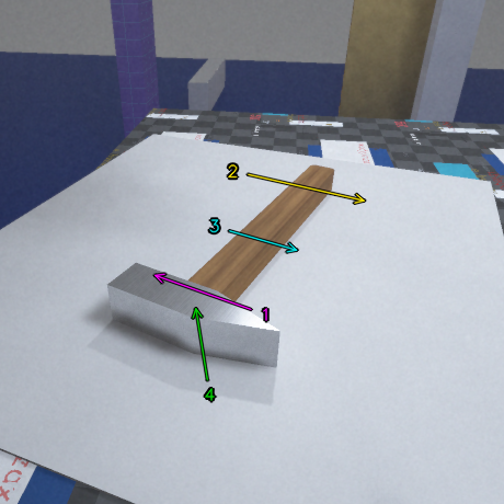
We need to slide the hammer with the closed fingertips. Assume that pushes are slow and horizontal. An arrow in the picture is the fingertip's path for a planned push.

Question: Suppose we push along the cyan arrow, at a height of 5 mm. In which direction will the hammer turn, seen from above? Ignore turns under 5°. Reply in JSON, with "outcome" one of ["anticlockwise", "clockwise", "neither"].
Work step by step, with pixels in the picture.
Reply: The push goes from [229, 230] to [296, 250].
In the picture, it goes mostly right.
The center of mass is at [195, 298]. Projected to the push's height, it's at [196, 308].
The push's line passes above the center of mass.
Pushing right, above the center of mass, turns it clockwise.
Answer: {"outcome": "clockwise"}
